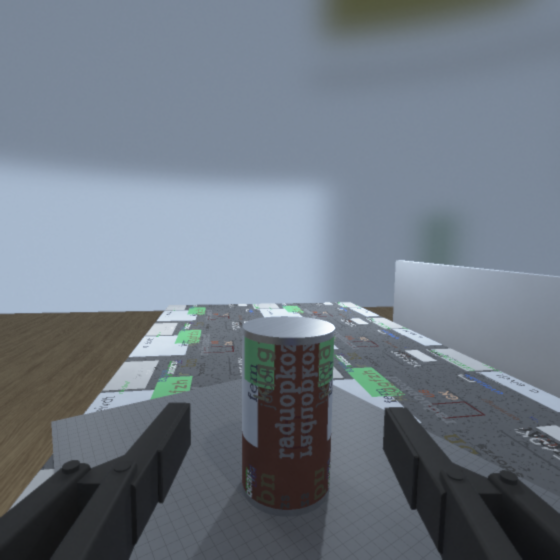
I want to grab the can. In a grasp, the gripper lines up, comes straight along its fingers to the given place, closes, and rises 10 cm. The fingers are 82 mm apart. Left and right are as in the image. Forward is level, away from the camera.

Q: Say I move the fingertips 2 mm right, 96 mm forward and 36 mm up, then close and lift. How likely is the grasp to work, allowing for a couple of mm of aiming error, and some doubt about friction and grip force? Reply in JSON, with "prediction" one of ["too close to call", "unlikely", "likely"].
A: {"prediction": "unlikely"}
